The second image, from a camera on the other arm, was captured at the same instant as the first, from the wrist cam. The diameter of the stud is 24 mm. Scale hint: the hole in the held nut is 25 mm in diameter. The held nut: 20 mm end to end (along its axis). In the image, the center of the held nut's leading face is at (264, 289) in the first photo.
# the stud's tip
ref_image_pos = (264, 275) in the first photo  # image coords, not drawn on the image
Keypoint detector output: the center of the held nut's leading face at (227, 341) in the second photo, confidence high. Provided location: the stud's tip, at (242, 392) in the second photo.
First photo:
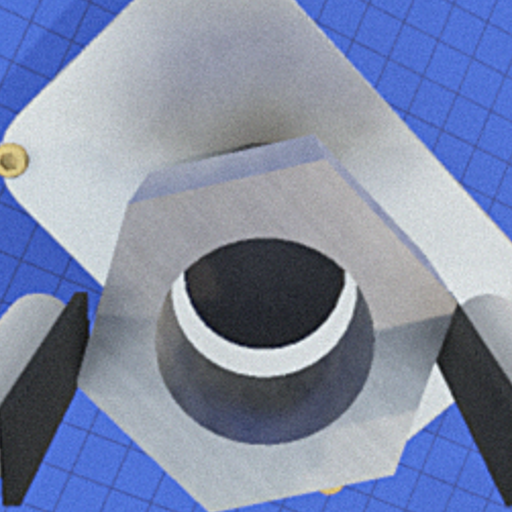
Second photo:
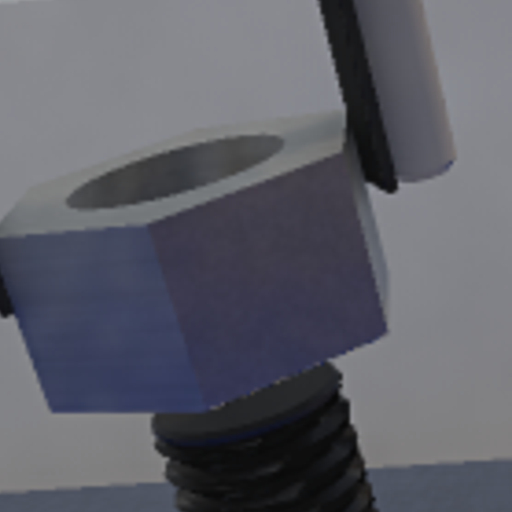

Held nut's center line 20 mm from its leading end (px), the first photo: (264, 342)
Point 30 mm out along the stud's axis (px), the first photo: (264, 353)
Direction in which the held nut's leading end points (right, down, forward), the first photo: [0.00, -0.21, 0.98]
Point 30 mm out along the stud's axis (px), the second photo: (165, 142)
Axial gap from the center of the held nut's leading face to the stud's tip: 6.5 mm
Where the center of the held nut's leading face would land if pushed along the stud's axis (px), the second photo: (243, 392)
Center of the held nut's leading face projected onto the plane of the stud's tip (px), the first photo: (264, 276)
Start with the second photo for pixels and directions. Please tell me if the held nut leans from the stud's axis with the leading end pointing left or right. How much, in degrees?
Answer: 0°
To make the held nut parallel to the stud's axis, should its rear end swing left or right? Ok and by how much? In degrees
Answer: 0°
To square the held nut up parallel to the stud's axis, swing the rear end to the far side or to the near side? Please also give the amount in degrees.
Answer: 0°
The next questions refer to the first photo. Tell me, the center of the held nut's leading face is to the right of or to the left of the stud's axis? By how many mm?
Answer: 0.0 mm
